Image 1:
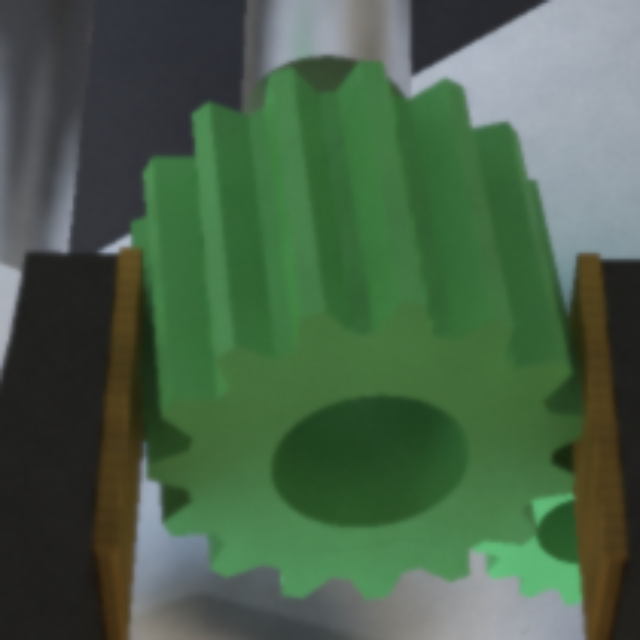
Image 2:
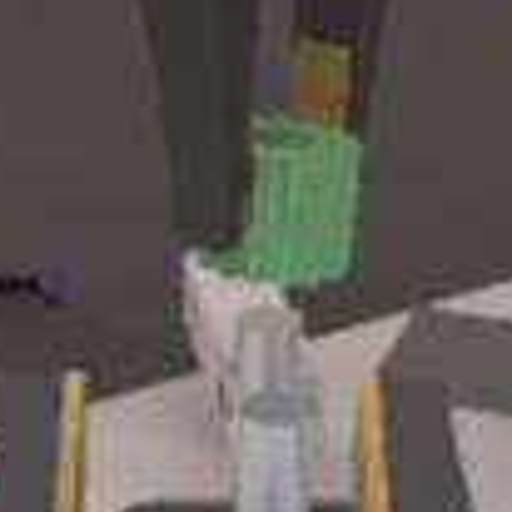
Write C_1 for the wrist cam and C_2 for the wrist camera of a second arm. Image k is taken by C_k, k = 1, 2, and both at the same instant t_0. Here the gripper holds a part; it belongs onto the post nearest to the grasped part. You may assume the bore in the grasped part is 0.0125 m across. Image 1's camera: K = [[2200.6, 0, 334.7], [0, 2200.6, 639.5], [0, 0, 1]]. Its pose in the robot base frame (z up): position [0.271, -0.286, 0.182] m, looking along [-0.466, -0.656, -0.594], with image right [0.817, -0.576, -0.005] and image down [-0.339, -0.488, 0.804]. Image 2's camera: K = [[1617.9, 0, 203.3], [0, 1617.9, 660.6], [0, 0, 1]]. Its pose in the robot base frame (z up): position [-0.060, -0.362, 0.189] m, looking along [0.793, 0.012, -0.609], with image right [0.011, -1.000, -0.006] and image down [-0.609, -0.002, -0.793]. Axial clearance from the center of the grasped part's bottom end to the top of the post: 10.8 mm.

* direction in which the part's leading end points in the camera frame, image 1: [-0.10, -0.80, 0.59]
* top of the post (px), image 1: x=326, y=124
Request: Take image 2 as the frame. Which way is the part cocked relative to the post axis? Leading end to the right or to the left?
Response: left
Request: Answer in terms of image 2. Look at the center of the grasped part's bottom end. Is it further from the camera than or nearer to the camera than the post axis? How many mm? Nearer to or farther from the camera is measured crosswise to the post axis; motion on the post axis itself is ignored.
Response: further, 0.8 mm
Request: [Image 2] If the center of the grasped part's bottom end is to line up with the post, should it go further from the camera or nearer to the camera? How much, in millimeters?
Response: nearer, 0.8 mm
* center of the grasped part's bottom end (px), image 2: x=270, y=260
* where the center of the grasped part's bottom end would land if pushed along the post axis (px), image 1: x=336, y=119
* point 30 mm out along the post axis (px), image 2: x=272, y=155
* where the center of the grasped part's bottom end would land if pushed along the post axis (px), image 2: x=269, y=316
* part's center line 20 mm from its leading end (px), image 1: x=367, y=445
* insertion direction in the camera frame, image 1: [0.00, -0.80, 0.59]
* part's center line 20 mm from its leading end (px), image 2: x=279, y=146
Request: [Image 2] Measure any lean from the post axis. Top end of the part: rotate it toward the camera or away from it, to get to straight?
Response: Toward
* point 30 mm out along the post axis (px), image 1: x=323, y=441
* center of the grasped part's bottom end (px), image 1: x=335, y=225
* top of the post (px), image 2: x=268, y=318
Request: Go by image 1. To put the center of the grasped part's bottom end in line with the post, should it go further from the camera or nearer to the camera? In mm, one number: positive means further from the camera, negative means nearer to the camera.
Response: +0.4
